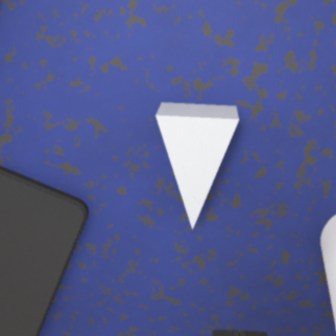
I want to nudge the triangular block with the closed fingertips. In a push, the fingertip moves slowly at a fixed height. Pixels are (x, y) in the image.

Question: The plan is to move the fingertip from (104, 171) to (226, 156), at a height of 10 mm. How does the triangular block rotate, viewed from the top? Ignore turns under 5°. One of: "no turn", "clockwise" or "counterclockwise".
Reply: counterclockwise
